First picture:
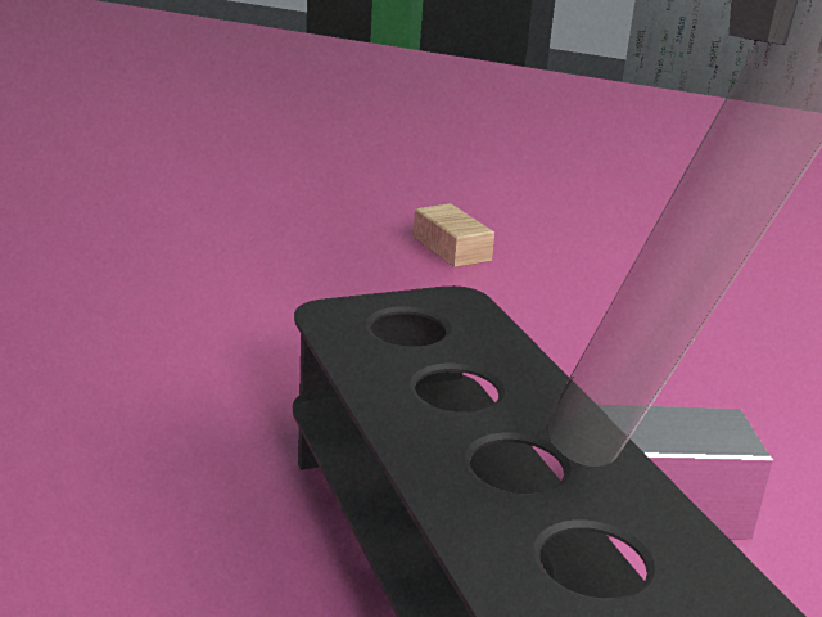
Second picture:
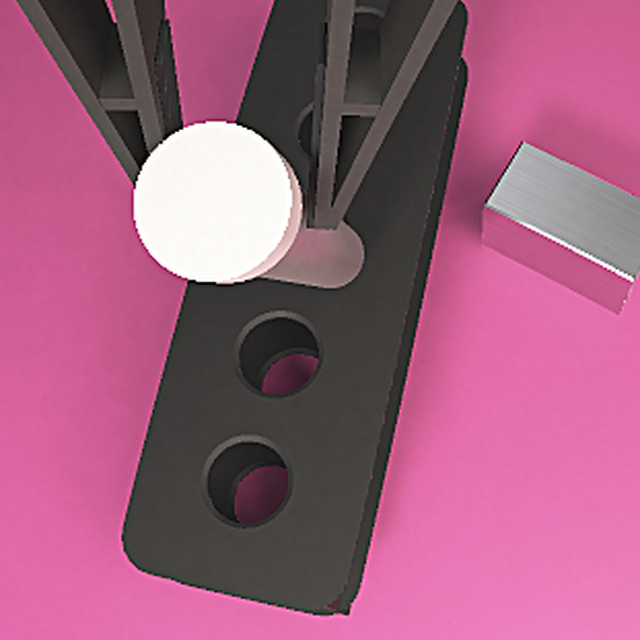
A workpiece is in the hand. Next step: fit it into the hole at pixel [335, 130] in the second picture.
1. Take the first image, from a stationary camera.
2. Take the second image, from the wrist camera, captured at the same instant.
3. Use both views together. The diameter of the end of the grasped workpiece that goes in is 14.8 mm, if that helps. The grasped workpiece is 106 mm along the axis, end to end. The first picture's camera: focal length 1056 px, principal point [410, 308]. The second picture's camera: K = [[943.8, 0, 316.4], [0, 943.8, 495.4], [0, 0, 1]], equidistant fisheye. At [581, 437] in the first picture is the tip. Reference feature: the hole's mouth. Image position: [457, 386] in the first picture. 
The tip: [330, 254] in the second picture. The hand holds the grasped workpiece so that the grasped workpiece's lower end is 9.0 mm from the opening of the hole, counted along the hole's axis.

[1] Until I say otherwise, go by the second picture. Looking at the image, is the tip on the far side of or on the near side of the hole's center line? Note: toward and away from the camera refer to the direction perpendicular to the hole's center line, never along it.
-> Near side
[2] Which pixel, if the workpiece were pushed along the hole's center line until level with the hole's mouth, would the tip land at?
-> [335, 271]
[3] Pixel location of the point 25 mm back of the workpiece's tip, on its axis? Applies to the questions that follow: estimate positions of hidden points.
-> [314, 247]
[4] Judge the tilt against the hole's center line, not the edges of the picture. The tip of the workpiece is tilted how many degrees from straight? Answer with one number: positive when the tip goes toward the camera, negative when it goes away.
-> -21°
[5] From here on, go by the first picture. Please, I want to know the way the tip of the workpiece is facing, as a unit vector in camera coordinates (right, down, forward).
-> [-0.26, 0.69, 0.68]
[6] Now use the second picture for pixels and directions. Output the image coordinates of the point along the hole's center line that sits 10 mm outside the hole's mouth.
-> [329, 108]
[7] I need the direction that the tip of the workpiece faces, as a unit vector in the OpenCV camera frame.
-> [0.14, -0.19, 0.97]
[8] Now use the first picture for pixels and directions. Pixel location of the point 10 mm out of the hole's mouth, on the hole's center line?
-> [461, 346]
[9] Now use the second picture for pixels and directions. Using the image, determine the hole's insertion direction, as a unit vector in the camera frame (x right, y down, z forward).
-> [0.14, 0.17, 0.97]
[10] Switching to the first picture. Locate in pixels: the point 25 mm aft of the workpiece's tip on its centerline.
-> [635, 349]
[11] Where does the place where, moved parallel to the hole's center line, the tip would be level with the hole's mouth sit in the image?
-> [574, 477]
